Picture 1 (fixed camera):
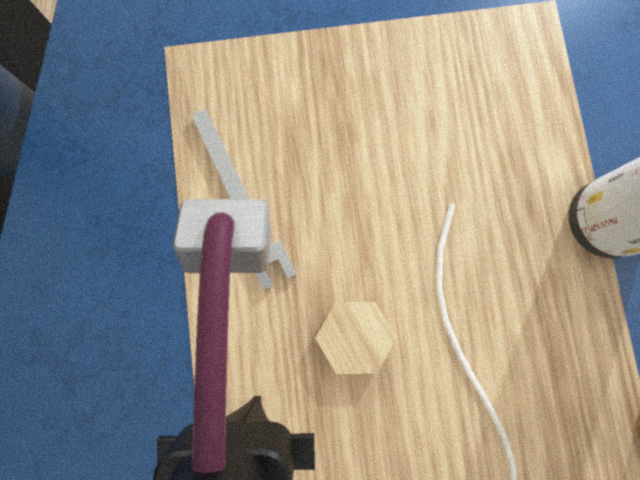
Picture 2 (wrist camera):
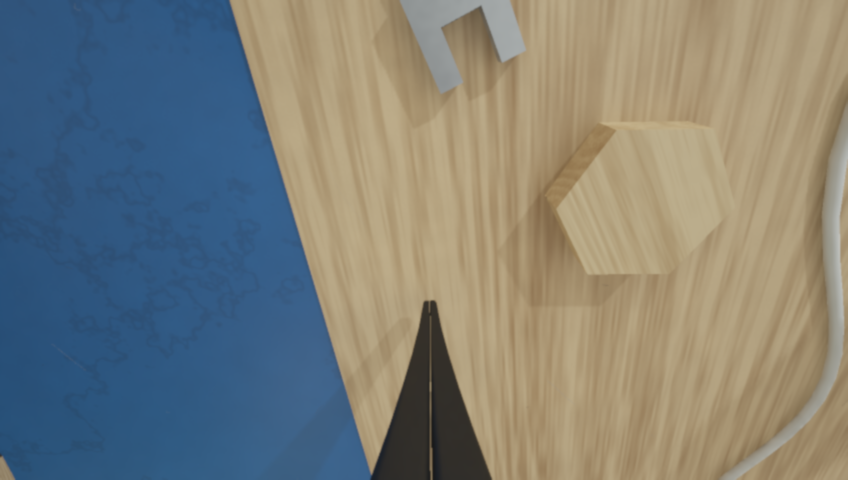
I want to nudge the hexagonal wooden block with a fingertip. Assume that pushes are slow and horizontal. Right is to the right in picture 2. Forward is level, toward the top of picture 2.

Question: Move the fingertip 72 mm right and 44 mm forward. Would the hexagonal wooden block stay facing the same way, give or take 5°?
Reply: Yes.

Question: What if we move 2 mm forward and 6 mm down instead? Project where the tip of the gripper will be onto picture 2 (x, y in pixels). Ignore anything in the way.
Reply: [429, 291]

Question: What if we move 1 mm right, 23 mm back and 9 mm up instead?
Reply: [432, 361]

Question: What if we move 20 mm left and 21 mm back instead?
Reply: [385, 341]
